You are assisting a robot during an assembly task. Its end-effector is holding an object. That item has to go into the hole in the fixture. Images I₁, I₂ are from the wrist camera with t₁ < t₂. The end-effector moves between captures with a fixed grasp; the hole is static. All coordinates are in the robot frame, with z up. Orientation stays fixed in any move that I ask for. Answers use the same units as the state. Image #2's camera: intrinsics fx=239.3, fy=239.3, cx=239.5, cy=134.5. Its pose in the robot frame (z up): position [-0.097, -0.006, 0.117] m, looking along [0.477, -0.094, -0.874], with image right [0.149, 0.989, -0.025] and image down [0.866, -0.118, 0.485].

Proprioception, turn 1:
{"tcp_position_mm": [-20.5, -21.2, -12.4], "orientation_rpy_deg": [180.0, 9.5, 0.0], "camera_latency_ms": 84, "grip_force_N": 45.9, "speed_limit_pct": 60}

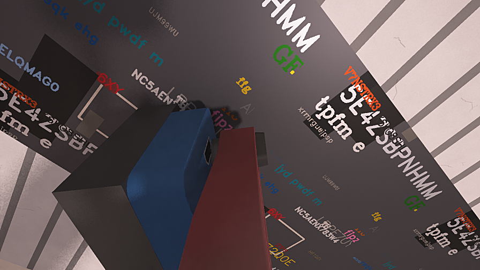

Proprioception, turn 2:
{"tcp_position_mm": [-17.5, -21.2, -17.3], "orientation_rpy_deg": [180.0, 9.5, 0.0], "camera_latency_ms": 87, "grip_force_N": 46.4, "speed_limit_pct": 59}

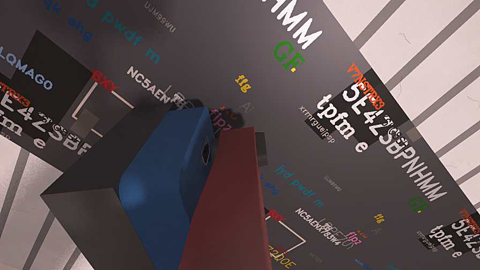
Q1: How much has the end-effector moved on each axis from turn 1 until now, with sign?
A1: [3.0, 0.0, -4.9]
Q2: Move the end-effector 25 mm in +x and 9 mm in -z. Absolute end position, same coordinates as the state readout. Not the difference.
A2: [7.5, -21.2, -26.3]
